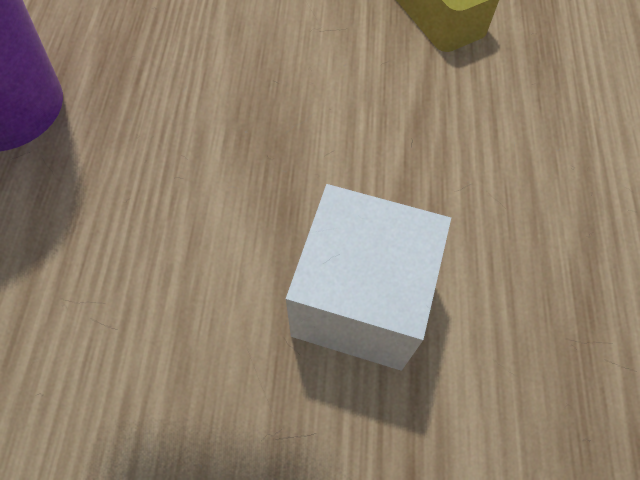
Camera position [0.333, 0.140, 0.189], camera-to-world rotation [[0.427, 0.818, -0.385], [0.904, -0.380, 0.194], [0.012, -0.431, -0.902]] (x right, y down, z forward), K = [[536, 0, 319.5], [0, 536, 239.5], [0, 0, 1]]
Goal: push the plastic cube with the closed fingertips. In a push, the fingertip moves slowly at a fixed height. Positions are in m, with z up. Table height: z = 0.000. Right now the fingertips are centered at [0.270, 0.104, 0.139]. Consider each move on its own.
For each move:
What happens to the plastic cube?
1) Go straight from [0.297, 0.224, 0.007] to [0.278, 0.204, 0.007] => It slides, and turns counterclockwise by about 10° (seen from above).
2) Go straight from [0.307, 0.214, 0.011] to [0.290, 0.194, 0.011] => It slides along with almost no turn.
